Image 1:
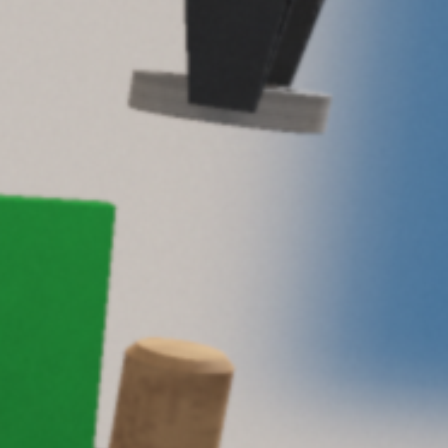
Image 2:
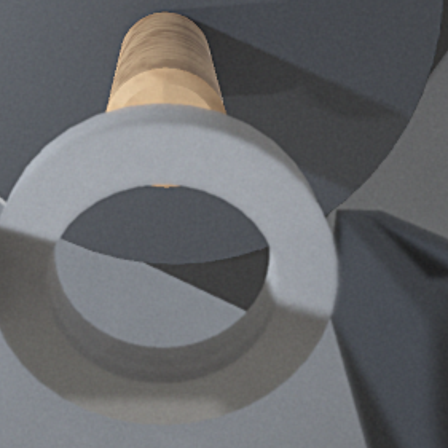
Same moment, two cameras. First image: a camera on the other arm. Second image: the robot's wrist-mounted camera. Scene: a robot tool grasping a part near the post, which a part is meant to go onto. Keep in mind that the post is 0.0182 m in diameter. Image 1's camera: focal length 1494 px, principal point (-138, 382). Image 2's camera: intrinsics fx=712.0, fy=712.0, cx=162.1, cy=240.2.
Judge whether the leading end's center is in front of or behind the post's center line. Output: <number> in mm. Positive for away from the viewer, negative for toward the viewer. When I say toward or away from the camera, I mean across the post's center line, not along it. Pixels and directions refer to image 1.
0

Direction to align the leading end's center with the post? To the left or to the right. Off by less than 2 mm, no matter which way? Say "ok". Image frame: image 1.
ok

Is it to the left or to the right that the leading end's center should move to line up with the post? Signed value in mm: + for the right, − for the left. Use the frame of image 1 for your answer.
0

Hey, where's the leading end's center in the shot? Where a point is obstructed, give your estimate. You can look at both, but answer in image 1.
(224, 119)

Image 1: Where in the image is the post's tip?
(181, 348)

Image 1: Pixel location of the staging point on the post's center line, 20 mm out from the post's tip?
(202, 230)

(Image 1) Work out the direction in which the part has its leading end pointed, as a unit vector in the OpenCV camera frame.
[-0.12, 0.96, 0.25]

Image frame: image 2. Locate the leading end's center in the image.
(162, 259)

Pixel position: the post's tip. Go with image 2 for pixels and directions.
(166, 133)

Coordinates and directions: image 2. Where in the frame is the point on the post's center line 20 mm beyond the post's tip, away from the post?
(166, 188)

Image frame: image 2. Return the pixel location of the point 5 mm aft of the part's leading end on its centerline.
(162, 286)

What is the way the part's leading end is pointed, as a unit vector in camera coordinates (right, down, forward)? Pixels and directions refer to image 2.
[0.00, -0.46, 0.89]

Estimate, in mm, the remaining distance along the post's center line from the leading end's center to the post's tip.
38 mm

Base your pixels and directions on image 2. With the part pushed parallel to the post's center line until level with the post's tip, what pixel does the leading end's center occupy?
(162, 132)

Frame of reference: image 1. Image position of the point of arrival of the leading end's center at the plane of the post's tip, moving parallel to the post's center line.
(183, 348)

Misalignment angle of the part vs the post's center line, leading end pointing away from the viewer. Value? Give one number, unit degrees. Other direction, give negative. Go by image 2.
0

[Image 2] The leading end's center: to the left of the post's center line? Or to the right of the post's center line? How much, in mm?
0 mm
